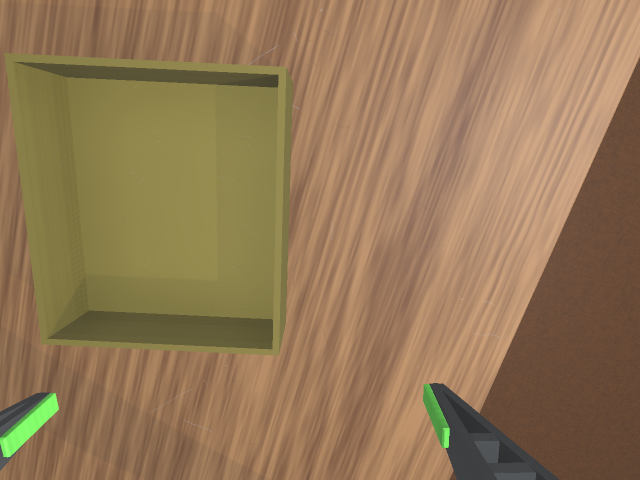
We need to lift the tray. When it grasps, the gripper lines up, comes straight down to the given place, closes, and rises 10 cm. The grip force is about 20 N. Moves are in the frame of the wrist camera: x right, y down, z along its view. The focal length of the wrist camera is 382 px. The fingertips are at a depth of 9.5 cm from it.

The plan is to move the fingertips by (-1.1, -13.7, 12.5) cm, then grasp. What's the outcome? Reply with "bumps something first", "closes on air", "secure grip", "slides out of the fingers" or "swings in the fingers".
bumps something first

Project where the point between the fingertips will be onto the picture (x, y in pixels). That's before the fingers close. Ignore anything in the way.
(266, 69)

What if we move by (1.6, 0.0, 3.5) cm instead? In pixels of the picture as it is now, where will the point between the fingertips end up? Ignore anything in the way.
(308, 353)

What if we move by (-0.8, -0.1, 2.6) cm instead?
(230, 359)

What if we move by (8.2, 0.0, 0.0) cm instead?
(569, 396)

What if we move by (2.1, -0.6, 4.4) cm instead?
(322, 331)

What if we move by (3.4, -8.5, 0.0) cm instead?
(375, 52)
